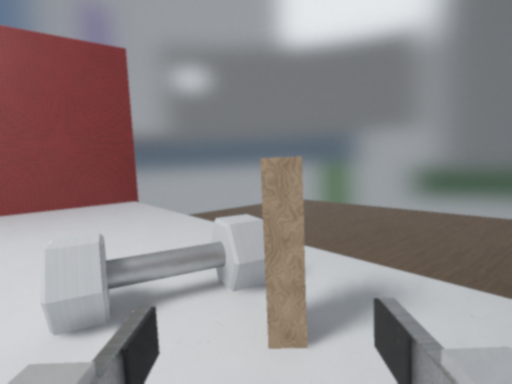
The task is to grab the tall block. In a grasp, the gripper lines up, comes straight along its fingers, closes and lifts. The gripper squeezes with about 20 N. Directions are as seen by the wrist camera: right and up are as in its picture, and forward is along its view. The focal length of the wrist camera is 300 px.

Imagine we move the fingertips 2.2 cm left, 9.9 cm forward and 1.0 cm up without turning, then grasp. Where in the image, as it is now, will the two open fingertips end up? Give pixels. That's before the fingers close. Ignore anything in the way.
(173, 249) and (284, 245)

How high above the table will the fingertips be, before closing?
6.1 cm

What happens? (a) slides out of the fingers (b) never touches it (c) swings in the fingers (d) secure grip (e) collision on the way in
e
